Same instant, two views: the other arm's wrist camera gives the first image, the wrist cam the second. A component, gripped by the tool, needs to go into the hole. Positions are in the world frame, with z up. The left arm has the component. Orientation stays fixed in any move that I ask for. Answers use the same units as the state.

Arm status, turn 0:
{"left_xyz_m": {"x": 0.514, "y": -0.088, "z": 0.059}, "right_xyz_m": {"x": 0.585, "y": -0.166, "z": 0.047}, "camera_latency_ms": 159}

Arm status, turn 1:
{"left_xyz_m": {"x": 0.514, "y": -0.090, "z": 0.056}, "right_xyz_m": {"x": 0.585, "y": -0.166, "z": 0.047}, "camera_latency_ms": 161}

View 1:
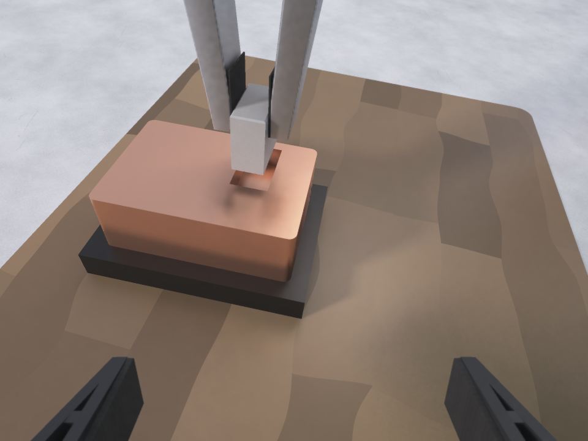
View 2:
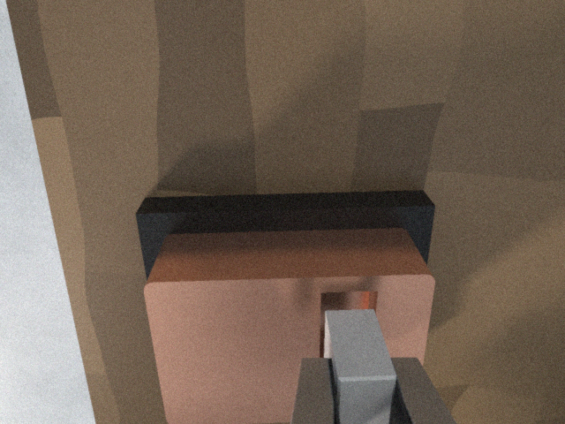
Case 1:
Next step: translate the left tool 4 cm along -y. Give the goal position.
{"x": 0.514, "y": -0.130, "z": 0.056}

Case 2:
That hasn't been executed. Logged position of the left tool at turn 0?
{"x": 0.514, "y": -0.088, "z": 0.059}

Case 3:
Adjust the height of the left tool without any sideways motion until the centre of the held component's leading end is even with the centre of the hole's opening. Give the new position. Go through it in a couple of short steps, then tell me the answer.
Now at {"x": 0.514, "y": -0.090, "z": 0.056}
Move by {"x": 0.000, "y": 0.000, "z": -0.006}
x: 0.514 + 0.000 = 0.514
y: -0.090 + 0.000 = -0.090
z: 0.056 - 0.006 = 0.050
So: {"x": 0.514, "y": -0.090, "z": 0.050}
